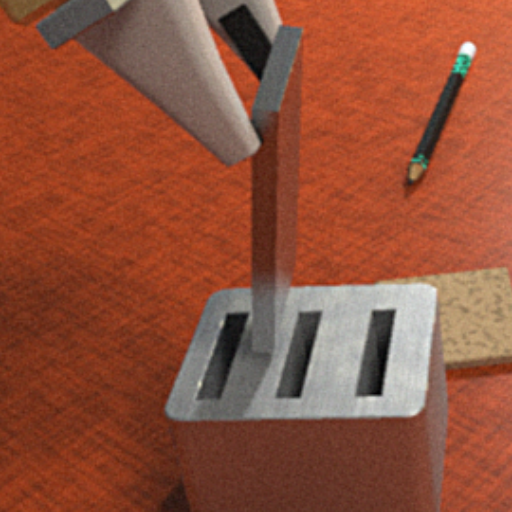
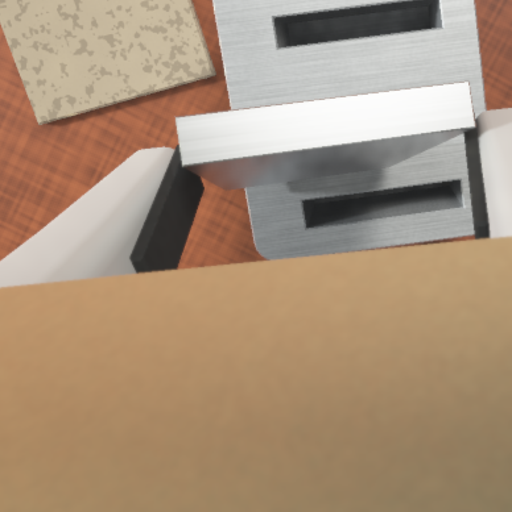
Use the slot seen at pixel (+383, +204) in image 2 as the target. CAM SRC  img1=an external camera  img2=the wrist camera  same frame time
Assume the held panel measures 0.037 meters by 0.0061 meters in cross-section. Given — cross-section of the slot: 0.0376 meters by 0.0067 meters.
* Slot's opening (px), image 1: (223, 353)
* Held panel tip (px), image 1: (274, 305)
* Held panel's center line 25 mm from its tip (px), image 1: (275, 239)
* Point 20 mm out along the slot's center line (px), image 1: (210, 293)
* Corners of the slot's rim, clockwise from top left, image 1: (226, 313), (249, 312), (220, 398), (194, 398)
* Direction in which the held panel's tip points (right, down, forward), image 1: [-0.10, 0.76, 0.65]
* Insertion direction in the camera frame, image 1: [0.08, 0.85, 0.52]
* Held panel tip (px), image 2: (306, 165)
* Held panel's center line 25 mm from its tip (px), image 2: (311, 157)
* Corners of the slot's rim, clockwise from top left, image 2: (302, 201), (460, 179), (463, 207), (306, 228)
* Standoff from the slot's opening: 4.2 mm
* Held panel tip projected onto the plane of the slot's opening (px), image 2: (307, 163)
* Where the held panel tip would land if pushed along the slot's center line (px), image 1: (277, 317)

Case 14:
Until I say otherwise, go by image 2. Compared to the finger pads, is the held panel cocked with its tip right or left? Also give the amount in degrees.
14 degrees left

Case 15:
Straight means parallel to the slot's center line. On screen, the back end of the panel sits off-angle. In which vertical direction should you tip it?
Down

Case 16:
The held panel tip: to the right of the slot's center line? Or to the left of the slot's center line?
Left

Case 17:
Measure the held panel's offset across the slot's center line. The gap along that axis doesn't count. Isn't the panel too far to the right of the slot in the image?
No

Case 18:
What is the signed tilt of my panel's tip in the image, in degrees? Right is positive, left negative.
-7°

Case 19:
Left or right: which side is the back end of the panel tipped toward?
Right

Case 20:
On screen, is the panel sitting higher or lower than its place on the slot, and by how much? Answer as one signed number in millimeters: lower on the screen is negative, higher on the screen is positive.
+9.9 mm

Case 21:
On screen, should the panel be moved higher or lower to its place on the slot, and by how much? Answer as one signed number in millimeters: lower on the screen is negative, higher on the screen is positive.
-9.9 mm
